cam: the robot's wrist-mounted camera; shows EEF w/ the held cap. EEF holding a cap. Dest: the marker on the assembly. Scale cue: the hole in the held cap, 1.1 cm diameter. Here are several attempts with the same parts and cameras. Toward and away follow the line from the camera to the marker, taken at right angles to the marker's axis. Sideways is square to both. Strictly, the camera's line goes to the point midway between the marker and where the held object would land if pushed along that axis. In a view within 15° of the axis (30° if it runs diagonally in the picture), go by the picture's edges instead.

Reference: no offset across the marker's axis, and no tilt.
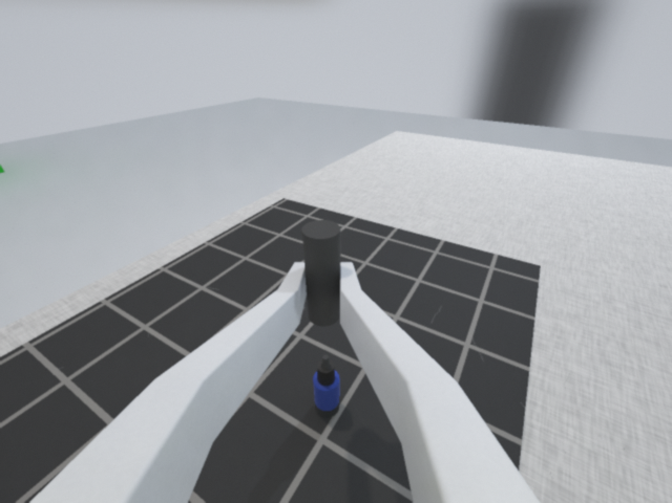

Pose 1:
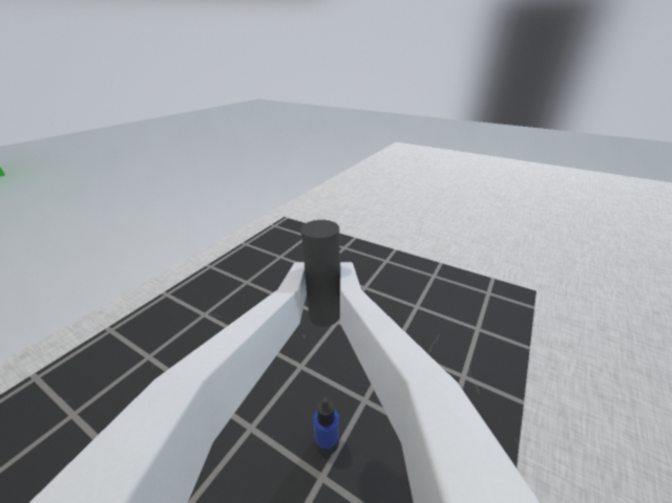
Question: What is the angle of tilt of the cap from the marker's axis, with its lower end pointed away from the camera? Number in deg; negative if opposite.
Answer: -1

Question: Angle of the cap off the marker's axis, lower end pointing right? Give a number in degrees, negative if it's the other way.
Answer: 1

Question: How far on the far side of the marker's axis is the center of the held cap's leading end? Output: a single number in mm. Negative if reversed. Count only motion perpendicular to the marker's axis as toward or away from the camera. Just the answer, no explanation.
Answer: 8

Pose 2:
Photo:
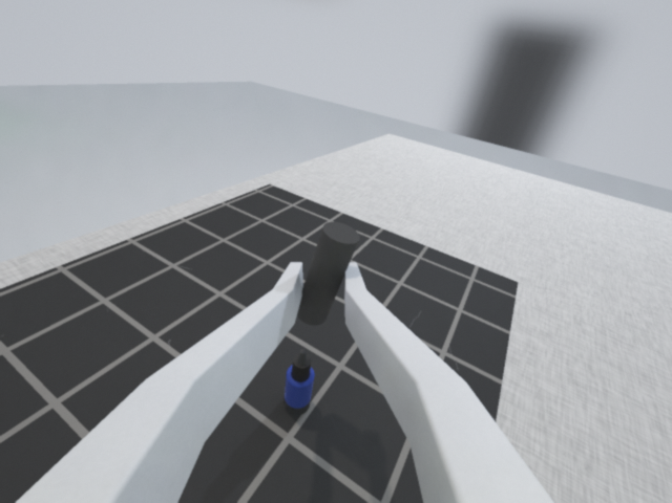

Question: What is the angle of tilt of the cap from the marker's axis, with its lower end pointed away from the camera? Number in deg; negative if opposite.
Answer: 0

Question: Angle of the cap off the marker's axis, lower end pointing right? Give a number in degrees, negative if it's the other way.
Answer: -9

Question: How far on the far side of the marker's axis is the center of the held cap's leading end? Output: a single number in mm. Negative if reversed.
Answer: 5

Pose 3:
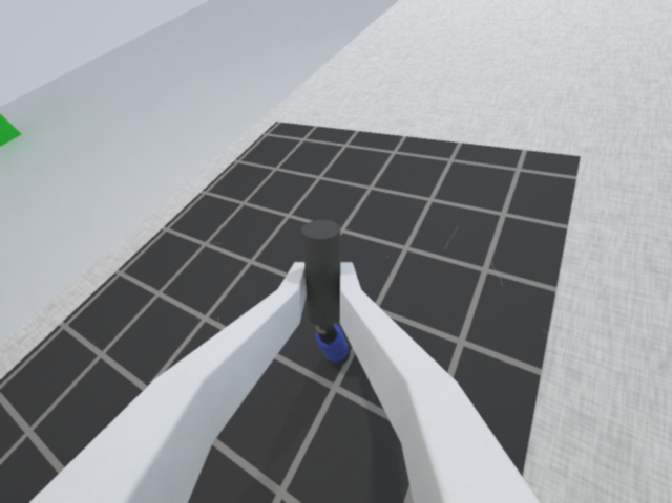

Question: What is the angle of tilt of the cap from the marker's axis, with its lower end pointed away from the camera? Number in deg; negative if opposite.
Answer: -12

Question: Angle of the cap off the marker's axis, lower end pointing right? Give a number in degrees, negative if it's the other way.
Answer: -16

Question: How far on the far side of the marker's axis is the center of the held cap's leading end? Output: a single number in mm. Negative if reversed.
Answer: -3

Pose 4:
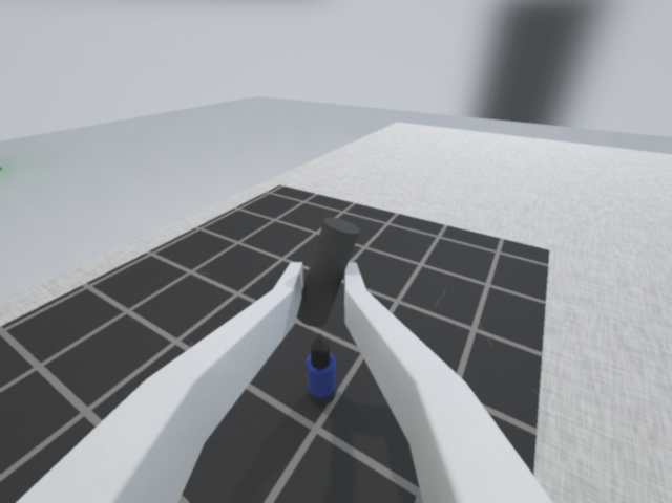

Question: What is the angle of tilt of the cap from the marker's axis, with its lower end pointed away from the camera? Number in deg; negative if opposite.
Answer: -8

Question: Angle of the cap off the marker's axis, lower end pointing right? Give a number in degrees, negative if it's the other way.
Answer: -18

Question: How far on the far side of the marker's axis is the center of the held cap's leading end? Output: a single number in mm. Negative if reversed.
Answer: 3

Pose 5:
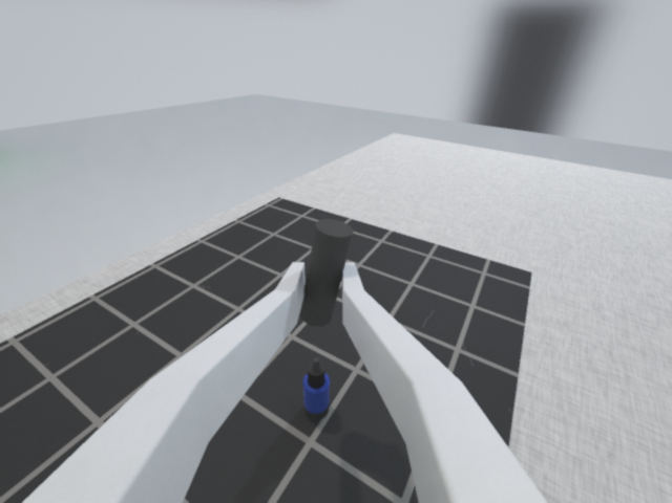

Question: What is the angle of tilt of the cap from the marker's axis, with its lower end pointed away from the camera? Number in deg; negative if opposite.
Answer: -3

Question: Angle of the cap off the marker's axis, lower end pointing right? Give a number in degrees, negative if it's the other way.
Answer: -10

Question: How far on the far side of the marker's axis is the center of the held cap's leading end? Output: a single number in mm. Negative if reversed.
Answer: 0

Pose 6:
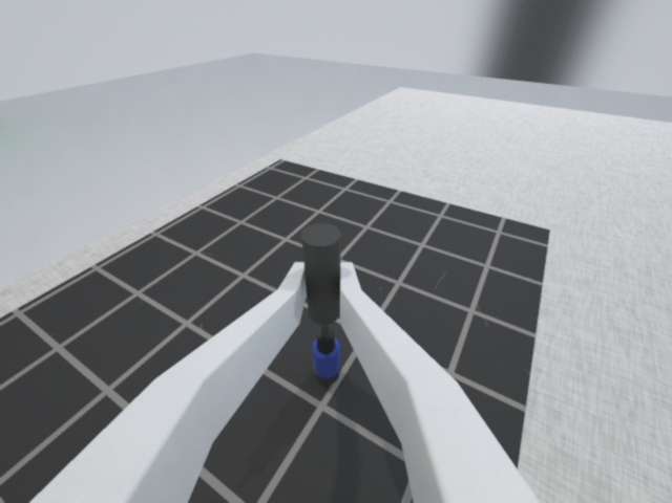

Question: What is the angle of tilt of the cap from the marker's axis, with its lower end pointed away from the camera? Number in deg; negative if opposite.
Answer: 0

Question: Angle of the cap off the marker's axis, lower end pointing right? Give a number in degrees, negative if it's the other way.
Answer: 0

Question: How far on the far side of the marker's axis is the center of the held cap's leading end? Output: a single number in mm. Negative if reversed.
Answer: 0

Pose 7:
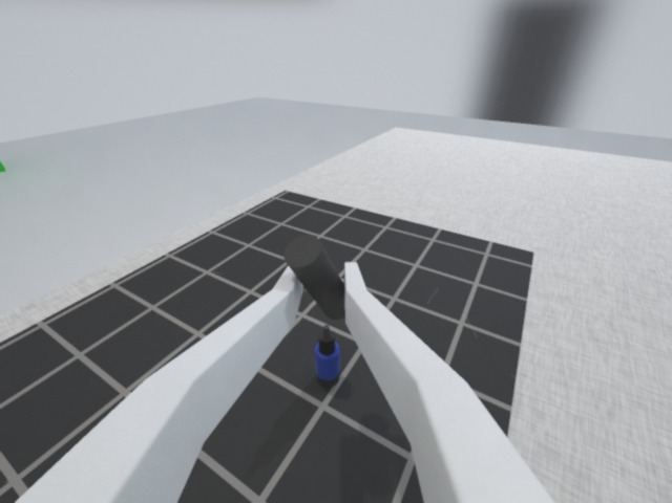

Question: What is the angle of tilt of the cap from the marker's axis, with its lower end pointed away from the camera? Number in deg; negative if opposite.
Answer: 19

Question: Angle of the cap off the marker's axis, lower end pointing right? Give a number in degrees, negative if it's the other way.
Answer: 17

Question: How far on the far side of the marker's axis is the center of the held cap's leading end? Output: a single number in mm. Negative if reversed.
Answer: -9
